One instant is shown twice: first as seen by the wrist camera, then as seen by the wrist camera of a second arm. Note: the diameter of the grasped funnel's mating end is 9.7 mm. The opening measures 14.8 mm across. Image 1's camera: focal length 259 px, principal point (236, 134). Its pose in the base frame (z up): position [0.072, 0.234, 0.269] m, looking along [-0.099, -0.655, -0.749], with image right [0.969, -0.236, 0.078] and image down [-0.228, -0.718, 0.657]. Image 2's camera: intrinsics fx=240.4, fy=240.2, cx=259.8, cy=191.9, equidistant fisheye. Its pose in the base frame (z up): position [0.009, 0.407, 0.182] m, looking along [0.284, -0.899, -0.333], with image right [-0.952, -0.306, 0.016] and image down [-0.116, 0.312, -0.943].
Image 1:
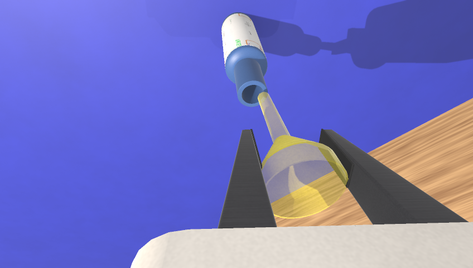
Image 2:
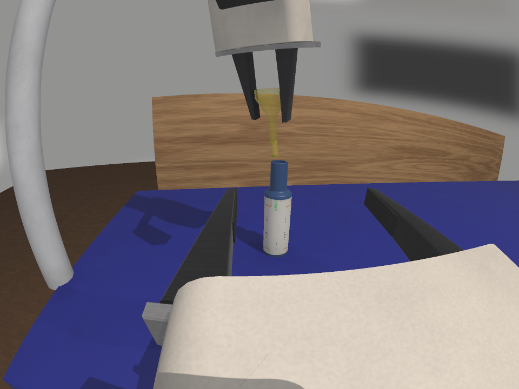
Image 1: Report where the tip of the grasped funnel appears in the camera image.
(263, 97)
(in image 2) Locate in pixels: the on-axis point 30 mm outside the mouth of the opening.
(280, 136)
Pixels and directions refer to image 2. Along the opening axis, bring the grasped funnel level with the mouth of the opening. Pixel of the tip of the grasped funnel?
(274, 161)
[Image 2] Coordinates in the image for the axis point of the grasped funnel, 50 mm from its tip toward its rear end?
(272, 113)
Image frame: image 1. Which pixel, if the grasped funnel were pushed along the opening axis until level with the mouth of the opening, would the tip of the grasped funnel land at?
(262, 92)
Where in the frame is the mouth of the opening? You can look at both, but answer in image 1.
(252, 94)
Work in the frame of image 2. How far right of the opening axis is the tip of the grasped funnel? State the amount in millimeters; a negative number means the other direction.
-6.2
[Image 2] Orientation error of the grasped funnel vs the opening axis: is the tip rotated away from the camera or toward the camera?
away
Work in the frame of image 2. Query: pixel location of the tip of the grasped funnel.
(274, 156)
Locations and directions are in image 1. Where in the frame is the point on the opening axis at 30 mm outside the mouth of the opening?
(259, 122)
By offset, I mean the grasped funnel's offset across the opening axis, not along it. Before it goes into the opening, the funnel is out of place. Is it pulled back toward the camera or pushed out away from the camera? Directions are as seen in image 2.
Pushed out
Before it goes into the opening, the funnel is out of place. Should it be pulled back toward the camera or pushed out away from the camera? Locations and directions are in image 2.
Pulled back
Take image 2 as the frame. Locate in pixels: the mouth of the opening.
(279, 161)
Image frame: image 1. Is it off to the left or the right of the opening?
right
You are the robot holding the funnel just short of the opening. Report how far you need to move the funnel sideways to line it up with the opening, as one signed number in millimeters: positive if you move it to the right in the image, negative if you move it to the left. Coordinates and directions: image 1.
-6.4 mm
